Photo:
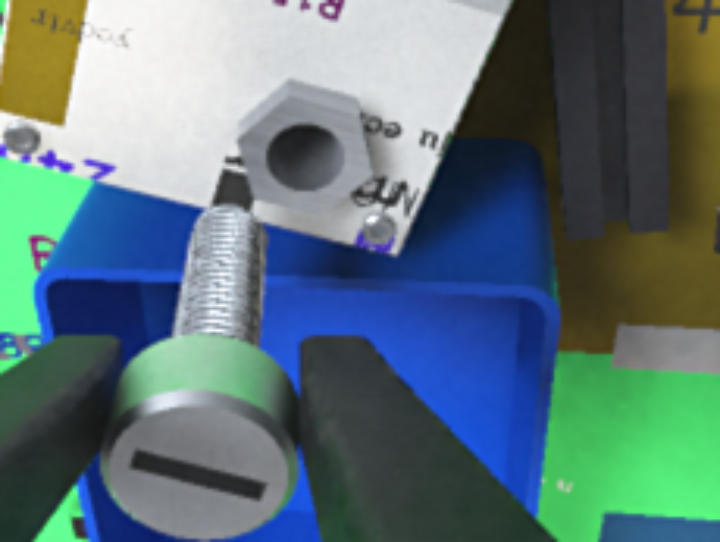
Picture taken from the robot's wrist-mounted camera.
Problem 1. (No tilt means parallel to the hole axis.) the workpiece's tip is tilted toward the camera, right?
no
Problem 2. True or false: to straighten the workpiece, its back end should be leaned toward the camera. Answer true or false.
false
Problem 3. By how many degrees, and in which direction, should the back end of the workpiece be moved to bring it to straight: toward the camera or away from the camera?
5.3°, away from the camera
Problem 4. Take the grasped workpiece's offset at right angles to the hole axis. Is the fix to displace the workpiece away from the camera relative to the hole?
No
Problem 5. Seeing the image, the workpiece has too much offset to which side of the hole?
The left
